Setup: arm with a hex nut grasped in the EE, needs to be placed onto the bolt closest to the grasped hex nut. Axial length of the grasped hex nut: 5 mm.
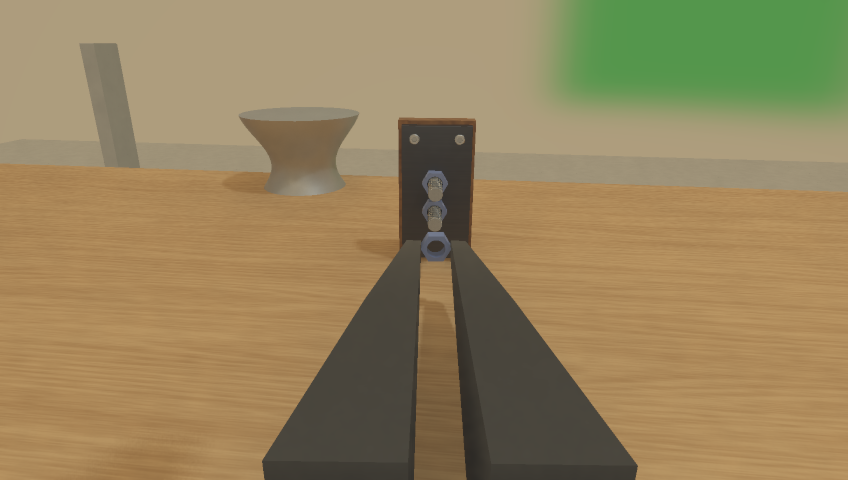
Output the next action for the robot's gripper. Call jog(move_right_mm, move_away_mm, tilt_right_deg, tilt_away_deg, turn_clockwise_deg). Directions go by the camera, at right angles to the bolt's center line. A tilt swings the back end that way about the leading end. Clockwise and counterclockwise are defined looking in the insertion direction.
jog(0.1, -0.3, -2, -1, 0)
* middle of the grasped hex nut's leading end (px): (435, 243)
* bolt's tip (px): (434, 225)
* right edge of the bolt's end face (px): (442, 224)
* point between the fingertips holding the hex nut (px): (435, 247)
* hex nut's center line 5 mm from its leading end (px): (436, 248)
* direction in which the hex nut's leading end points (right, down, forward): [-0.03, -0.36, 0.93]
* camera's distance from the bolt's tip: 20.9 cm
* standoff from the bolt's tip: 20.4 mm
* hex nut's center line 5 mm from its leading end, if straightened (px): (435, 248)
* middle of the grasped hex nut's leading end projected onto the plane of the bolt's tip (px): (434, 225)
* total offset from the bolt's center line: 0.3 mm
